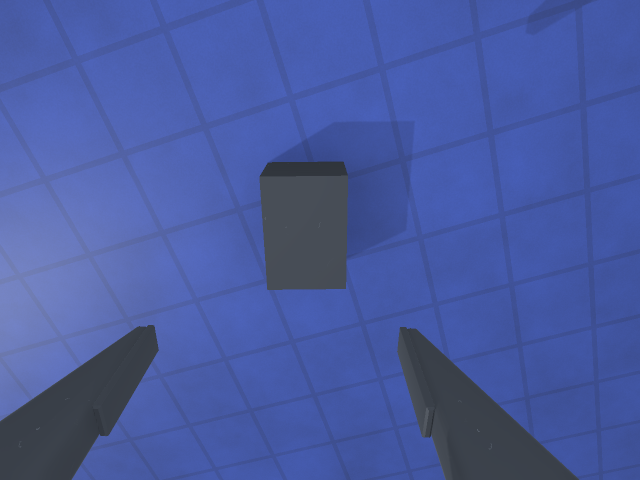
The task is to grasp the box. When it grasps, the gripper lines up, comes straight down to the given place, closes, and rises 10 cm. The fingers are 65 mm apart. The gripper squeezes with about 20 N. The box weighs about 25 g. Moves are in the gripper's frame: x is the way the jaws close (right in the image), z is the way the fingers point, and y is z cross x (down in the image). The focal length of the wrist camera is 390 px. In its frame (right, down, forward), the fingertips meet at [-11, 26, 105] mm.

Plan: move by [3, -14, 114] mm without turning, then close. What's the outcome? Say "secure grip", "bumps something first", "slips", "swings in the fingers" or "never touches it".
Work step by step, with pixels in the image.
Open fingertips: [241, 182] and [364, 183]
Their height above the table: 23 mm
Way in: clear.
The fingers overlap it by 13 mm from their tips.
Width at the pads: 43 mm
Once gripped, the pads press on it head-on.
Weight: about 25 g
Center of mass: [306, 224], 25 mm horizontally from the middle of where it's gripped
The pads can hold that.
Answer: secure grip

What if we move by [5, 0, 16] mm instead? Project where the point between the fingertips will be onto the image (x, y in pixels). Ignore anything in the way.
[300, 306]

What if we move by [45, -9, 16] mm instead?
[431, 280]

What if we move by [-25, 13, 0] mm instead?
[192, 375]

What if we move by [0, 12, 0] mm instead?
[279, 373]
